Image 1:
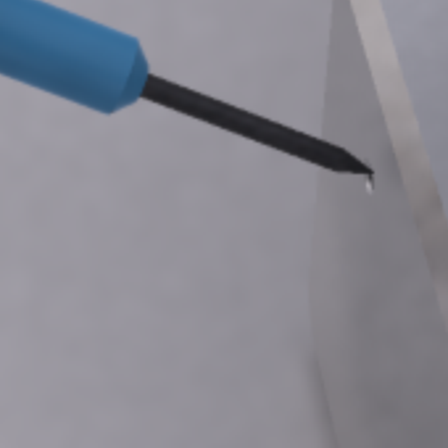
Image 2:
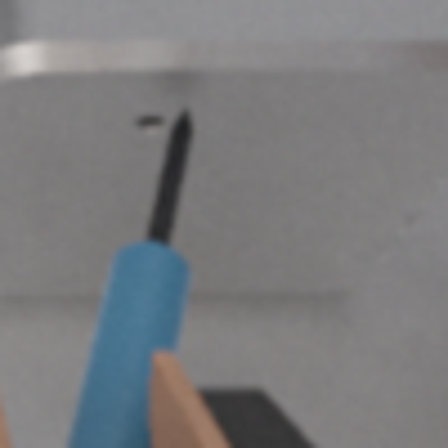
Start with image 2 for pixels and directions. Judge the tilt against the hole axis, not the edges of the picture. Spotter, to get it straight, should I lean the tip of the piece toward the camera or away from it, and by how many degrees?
Toward the camera, 26°

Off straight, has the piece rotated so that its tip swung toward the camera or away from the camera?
Away from the camera

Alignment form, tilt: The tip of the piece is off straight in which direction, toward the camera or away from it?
The tip is off straight by 26° away from the camera.

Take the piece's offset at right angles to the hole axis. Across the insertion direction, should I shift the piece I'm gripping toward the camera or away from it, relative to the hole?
I should shift it away from the camera.

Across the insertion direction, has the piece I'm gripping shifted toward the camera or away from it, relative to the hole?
It has shifted toward the camera.

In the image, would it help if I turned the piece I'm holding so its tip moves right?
No

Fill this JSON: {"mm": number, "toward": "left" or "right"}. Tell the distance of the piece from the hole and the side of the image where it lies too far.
{"mm": 3.7, "toward": "right"}

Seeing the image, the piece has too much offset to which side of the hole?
The right
